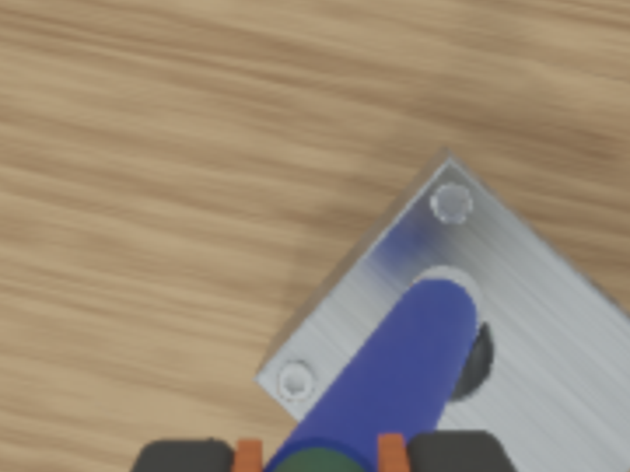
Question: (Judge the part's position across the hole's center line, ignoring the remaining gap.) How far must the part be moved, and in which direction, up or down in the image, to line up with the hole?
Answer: 8.0 mm down
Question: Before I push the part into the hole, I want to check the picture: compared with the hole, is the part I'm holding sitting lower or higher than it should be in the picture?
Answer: higher
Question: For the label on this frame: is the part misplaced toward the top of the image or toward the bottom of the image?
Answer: Top
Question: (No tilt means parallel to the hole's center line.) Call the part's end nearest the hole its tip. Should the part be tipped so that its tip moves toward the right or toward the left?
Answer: Its tip should move toward the left.
